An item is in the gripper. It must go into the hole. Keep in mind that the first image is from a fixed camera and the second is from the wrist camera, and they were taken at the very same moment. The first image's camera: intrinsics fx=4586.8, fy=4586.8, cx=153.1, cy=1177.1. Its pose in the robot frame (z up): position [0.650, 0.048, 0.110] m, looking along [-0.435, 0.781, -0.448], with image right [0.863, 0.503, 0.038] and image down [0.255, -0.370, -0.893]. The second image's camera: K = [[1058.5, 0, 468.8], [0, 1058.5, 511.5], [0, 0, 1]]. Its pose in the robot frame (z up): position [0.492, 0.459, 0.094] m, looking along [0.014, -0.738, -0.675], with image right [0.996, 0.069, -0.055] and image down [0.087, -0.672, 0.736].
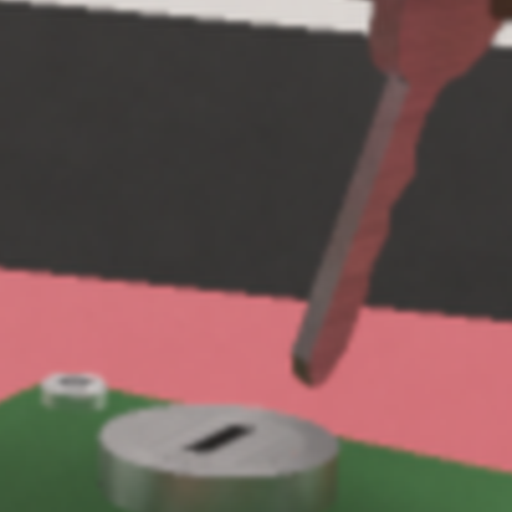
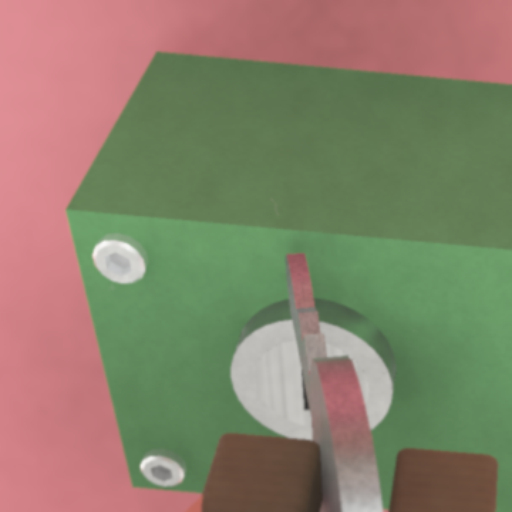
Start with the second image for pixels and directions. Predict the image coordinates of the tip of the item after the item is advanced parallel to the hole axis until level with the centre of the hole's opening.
[295, 263]

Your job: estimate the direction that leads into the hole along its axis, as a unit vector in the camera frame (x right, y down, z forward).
[0.05, -0.74, 0.68]

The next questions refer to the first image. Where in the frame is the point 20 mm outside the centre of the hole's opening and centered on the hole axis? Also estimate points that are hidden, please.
[231, 201]

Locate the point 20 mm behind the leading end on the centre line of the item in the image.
[387, 167]

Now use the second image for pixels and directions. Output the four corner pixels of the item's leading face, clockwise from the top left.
[284, 257], [302, 255], [303, 275], [286, 276]

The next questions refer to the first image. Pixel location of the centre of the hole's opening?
[220, 439]

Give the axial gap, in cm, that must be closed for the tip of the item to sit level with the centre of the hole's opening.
0.05 cm

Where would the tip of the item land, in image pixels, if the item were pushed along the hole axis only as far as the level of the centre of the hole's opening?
[309, 387]

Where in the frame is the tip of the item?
[309, 381]

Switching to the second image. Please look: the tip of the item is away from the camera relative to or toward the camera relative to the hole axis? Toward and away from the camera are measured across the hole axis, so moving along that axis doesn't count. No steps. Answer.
toward

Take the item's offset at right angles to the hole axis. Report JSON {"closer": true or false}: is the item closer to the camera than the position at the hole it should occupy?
{"closer": true}

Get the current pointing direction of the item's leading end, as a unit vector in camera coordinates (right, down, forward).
[-0.23, -0.68, 0.70]

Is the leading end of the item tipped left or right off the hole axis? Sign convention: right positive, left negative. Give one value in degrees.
-14

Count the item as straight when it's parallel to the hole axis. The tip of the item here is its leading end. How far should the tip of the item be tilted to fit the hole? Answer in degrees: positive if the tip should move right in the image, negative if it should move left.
+14°

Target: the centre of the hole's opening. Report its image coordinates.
[311, 385]

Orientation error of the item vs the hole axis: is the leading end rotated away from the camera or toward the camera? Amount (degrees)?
away, 8 degrees

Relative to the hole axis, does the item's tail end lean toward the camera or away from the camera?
toward

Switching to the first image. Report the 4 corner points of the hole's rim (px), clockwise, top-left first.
[182, 449], [232, 424], [257, 429], [207, 455]

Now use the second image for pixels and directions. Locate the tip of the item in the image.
[294, 266]

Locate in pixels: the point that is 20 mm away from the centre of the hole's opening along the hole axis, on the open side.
[284, 503]

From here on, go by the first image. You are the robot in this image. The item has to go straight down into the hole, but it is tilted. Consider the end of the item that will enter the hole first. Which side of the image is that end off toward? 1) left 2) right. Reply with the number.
1
